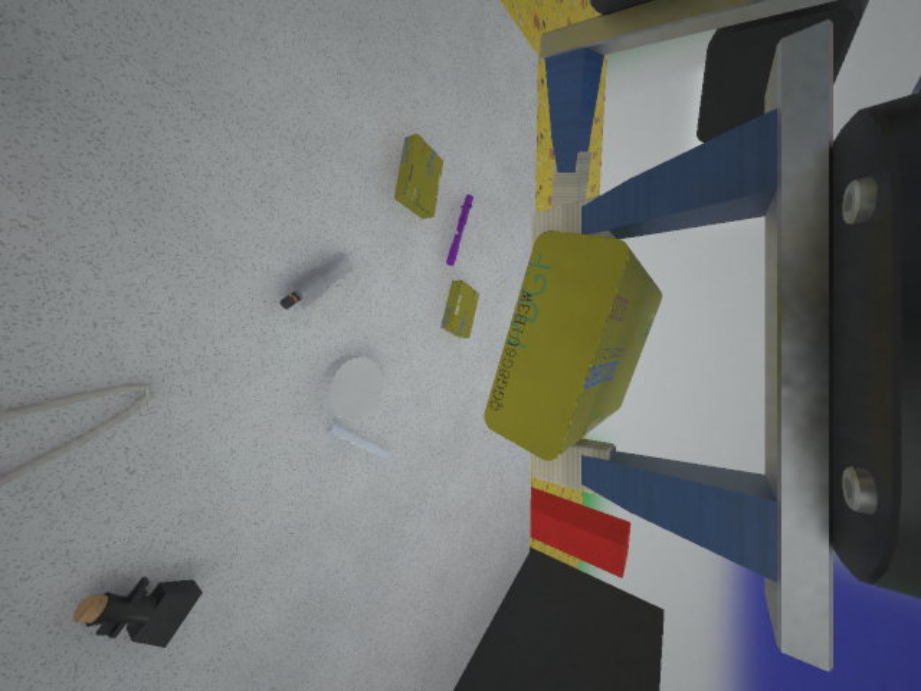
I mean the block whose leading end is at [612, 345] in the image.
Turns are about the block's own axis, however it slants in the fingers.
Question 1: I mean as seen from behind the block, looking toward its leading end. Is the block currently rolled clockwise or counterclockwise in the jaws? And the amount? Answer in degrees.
Clockwise, 18°
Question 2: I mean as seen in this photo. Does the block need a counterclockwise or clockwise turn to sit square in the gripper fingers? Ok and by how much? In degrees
Counterclockwise, 18°
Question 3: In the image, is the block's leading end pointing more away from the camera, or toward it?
Away
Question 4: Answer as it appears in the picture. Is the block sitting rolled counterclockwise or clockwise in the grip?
Clockwise
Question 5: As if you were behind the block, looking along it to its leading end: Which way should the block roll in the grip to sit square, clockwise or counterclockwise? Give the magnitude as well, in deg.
Counterclockwise, 18°
